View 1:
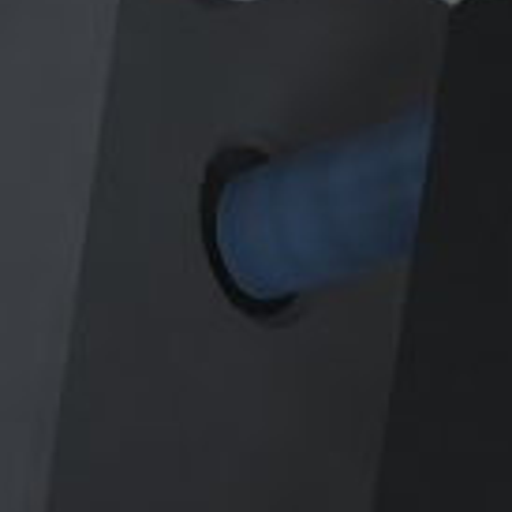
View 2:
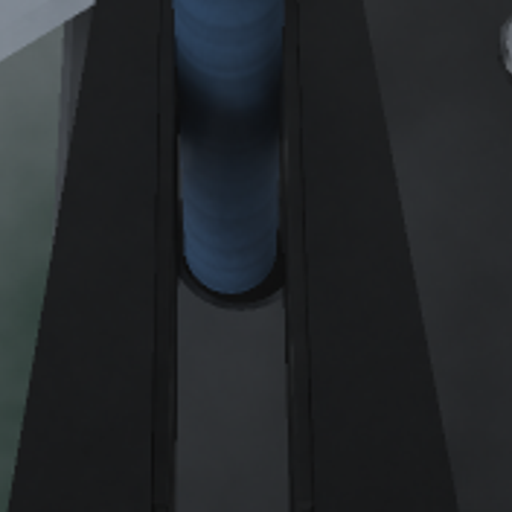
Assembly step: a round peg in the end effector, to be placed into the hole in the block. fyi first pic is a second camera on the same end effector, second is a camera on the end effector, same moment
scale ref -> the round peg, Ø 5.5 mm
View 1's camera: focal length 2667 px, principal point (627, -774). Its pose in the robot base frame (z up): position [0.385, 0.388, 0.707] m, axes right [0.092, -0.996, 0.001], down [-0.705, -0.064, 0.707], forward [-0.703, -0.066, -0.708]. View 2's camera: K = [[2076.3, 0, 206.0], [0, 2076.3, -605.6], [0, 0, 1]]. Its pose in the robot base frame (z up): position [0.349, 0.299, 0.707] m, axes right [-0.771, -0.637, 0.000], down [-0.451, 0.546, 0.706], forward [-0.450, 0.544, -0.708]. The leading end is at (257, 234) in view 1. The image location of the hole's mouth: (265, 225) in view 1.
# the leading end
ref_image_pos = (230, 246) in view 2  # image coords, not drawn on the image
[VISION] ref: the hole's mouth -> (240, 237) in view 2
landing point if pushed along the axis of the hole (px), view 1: (255, 235)
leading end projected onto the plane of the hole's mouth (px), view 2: (230, 247)
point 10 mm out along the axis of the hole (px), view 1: (442, 166)
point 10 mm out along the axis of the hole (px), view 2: (239, 163)
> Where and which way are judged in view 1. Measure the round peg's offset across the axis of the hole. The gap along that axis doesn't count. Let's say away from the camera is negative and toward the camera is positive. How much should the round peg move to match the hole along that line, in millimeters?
-0.8 mm
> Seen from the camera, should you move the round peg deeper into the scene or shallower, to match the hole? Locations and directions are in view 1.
Deeper
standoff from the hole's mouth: 0.2 mm
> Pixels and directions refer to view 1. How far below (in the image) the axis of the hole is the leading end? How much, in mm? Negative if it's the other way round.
0.3
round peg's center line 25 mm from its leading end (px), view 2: (228, 44)
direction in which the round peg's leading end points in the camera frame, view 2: [0.01, 0.71, 0.71]
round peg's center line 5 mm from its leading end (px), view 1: (345, 205)
